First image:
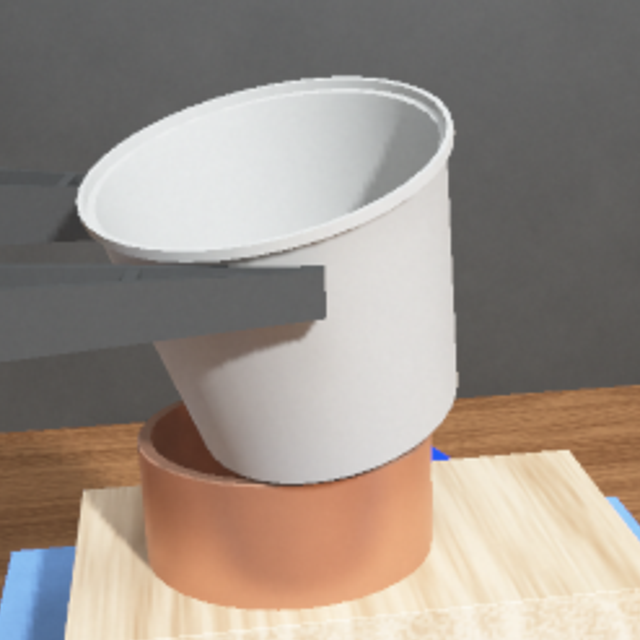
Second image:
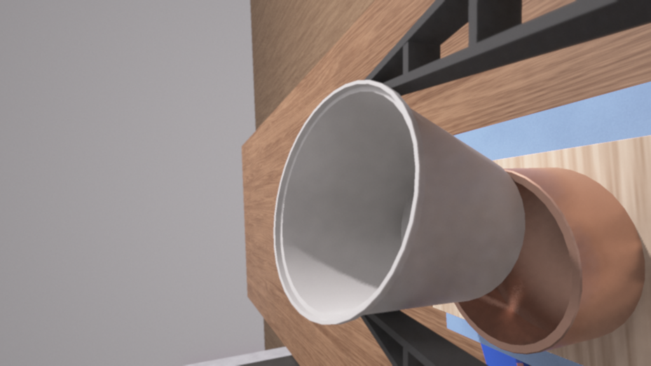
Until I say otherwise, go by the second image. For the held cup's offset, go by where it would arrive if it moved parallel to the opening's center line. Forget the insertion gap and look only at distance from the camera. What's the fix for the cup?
Move it toward the camera.

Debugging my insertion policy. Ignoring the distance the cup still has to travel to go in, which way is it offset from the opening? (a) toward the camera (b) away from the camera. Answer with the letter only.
b

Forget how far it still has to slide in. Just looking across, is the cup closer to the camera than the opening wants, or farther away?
farther away

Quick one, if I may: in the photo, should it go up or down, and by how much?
Down, 12.7 mm

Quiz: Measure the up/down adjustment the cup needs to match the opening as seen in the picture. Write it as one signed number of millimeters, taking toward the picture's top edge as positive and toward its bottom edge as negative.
-12.7 mm

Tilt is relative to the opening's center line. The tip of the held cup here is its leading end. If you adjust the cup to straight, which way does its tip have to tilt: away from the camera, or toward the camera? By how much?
Toward the camera, 14 degrees

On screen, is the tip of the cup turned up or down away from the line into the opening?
down

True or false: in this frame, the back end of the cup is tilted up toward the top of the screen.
True
